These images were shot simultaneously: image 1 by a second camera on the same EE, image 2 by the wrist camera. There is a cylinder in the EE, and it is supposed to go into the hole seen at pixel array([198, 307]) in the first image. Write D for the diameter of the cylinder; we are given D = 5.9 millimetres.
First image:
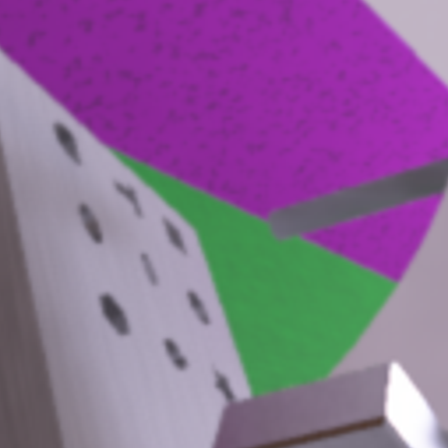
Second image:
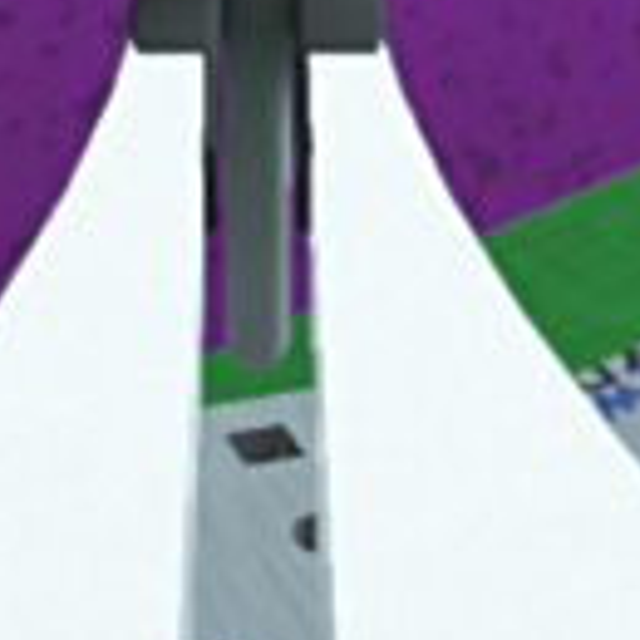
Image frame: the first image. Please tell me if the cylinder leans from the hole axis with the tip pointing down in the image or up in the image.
Up

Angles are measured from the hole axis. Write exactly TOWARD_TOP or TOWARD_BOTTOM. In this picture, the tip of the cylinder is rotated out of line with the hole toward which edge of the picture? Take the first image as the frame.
TOWARD_TOP

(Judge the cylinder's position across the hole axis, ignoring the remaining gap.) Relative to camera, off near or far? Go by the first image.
Near

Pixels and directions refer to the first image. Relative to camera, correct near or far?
Far

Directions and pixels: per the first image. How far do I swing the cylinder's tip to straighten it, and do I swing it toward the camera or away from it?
18.6°, toward the camera
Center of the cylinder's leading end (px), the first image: (277,225)
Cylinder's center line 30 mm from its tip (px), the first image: (420,182)
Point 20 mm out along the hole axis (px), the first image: (290,256)
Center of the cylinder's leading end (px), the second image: (257,344)
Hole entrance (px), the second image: (326,533)
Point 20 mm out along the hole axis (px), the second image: (332,359)
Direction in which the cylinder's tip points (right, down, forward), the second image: [0.00, 0.77, 0.64]
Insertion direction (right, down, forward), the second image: [-0.02, 0.95, 0.31]
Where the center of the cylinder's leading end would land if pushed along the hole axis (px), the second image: (253,530)
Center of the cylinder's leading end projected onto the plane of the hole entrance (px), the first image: (176,281)

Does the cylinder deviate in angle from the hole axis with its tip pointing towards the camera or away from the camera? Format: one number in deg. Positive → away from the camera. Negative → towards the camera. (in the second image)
21.6

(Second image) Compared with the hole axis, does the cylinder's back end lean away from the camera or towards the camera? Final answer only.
Towards
